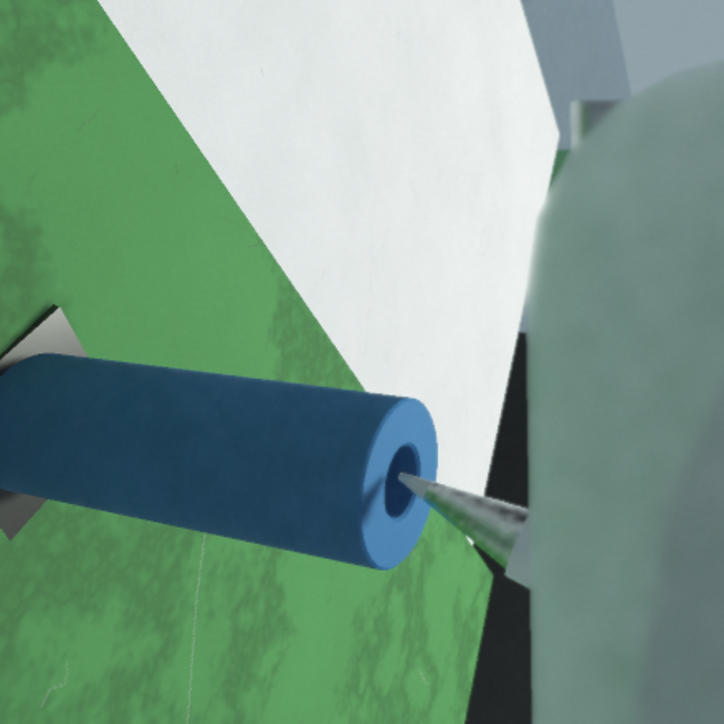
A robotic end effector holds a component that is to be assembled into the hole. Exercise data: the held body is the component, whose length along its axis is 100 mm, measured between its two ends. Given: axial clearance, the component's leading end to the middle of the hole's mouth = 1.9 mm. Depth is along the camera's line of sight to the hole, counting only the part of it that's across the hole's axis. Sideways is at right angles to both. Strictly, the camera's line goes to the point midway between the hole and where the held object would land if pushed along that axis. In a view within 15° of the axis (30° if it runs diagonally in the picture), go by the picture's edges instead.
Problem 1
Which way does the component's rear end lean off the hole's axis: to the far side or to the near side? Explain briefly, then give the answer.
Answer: If it were straight, the component would be seen about 63° from end-on
It's seen about 74° from end-on
Its rear end leans 74 - 63 = 11° to the far side, so its leading end points to the near side
Answer: far side

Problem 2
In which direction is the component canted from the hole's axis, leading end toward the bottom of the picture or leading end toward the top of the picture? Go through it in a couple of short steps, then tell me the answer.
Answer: Leading end at (399, 475)
20 mm back along its center line: (519, 539)
If it were straight, that would be at (525, 496)
The difference has a component of 44.2 px toward the bottom of the picture
At about 7.7 px/mm, that's 44.2 / 7.7 = 5.7 mm
Its rear end leans asin(5.7 / 20) = 17° that way, so its leading end points toward the top of the picture
Answer: up

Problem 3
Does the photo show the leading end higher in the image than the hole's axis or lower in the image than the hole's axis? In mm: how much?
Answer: 0.8 mm higher

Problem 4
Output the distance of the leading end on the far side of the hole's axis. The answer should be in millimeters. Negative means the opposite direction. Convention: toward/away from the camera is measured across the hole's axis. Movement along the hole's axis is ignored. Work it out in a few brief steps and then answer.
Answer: Leading end at (399, 475), hole at (403, 481)
Gap along the axis ≈ 1.9 mm
Pushed straight in, it lands at (388, 473)
Its miss has a component of 15.7 px to the near side
Scale that way ≈ 2.99 px/mm
Offset = 15.7 / 2.99 = 5.3 mm
Answer: -5.3
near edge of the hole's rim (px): (387, 479)
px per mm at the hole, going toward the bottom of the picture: 7.0
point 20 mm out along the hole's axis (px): (523, 501)
